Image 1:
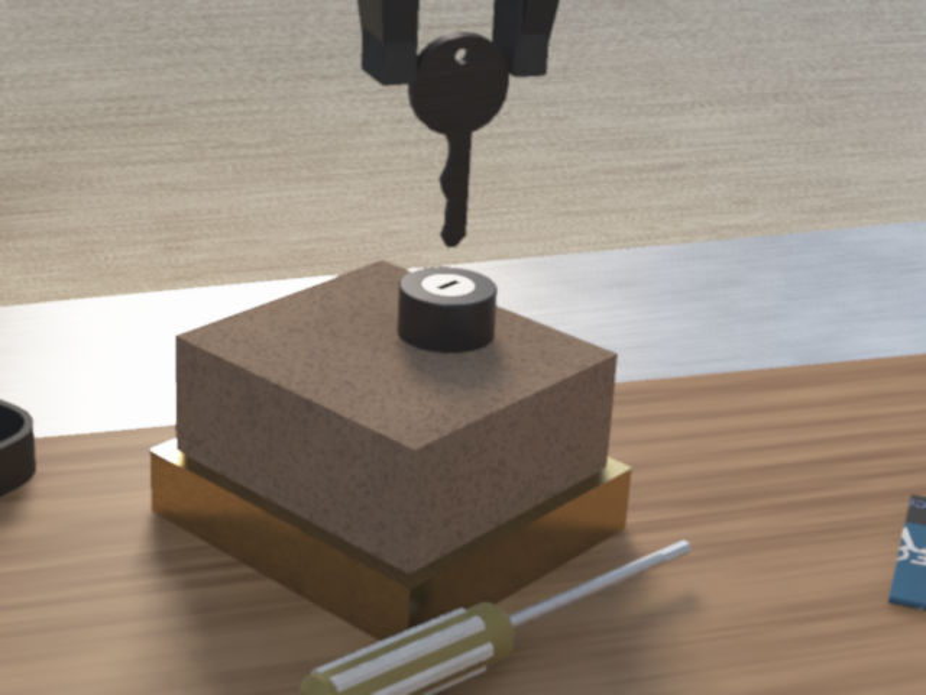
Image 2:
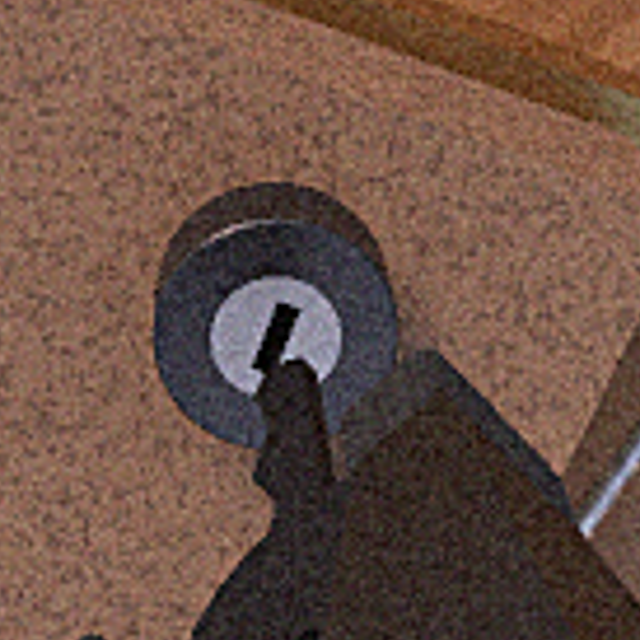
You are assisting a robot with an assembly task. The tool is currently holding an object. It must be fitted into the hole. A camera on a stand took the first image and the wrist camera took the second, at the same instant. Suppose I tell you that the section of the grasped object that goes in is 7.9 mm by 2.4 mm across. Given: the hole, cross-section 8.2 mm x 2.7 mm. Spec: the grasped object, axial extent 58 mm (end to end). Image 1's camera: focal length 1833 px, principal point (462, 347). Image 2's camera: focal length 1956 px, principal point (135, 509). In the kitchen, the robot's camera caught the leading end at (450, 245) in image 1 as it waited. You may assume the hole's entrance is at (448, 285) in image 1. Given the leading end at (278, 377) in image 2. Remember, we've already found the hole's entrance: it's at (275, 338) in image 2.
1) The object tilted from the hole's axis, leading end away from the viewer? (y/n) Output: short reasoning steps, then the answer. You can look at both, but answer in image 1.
If it were straight, the object would be seen about 68° from end-on
It's seen about 65° from end-on
Its tail end leans 68 - 65 = 3° toward the viewer, so its leading end points away from the viewer
So: yes
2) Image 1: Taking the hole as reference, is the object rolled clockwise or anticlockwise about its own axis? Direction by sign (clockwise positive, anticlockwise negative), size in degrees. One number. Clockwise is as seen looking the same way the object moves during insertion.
26
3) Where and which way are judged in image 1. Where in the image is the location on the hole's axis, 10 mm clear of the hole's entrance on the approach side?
(450, 250)
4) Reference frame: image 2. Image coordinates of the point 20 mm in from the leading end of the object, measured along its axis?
(290, 467)
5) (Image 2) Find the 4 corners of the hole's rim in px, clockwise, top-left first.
(277, 300), (301, 308), (274, 376), (250, 368)
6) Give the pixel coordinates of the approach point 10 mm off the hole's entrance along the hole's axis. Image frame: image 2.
(279, 373)
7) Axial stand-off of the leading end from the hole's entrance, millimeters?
11.3 mm
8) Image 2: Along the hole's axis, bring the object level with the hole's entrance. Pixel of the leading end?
(275, 338)
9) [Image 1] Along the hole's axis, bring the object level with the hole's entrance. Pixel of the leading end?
(448, 284)
